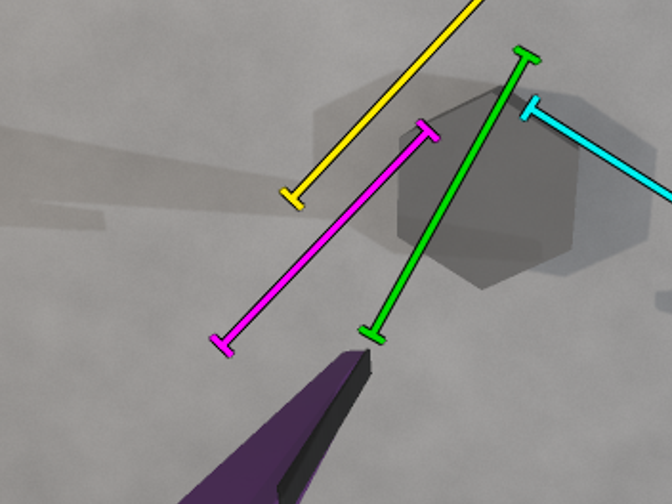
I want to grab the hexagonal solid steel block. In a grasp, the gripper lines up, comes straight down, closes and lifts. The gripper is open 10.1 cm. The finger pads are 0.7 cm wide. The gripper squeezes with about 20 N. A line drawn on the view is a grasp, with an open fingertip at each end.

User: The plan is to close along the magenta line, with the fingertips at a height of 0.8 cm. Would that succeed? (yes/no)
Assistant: no
